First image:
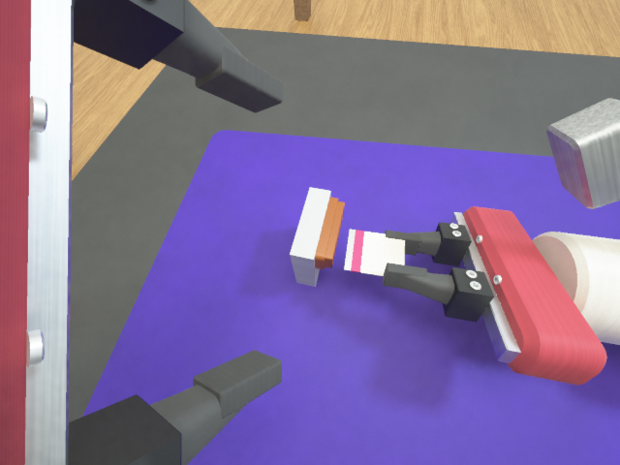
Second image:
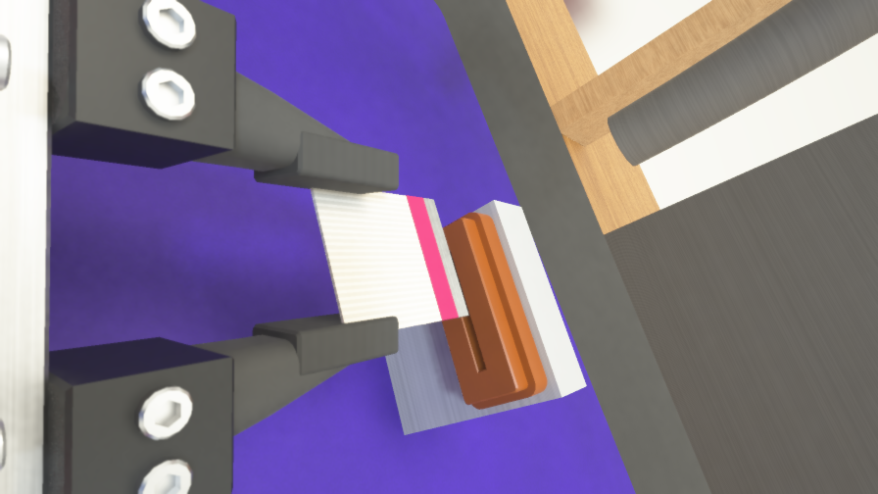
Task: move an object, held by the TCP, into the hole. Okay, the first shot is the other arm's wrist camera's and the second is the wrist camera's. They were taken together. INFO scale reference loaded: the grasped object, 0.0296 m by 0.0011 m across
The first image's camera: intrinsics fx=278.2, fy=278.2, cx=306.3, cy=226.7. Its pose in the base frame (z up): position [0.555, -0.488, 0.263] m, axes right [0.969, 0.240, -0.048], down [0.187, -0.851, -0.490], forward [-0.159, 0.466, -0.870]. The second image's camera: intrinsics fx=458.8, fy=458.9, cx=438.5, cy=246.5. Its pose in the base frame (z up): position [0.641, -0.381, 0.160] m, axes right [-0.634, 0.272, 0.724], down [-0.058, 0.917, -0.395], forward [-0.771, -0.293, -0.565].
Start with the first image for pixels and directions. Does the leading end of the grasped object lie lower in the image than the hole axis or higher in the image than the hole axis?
Lower

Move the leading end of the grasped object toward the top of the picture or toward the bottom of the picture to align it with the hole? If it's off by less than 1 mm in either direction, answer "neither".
Up

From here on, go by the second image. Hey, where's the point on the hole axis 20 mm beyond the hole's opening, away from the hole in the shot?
(409, 313)

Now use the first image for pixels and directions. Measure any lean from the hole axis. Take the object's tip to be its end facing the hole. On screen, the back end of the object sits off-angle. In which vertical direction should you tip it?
Down

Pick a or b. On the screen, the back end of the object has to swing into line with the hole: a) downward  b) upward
a

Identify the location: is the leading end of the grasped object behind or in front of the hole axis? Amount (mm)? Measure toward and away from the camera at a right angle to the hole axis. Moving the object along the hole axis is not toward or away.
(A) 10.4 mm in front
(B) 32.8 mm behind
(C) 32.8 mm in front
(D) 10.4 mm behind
A

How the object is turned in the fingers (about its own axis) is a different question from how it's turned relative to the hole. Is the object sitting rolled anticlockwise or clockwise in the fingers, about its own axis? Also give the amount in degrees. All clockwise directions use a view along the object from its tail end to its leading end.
Anticlockwise, 21°

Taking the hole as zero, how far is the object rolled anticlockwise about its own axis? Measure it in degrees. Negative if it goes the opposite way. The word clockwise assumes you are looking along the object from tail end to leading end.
-2

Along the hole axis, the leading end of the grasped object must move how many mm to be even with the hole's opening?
7.4 mm

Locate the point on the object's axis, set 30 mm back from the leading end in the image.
(394, 255)

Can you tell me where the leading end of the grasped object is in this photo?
(346, 248)

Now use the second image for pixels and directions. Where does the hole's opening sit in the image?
(463, 309)

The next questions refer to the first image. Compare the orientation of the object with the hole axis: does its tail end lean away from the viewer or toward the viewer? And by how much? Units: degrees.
Away, 1°

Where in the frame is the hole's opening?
(338, 234)

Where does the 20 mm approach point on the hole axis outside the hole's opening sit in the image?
(367, 240)

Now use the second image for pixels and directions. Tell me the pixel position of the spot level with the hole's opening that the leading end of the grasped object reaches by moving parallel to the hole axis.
(466, 257)

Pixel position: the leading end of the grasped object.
(448, 256)

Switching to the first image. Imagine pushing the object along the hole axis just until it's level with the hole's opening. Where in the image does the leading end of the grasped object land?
(335, 246)
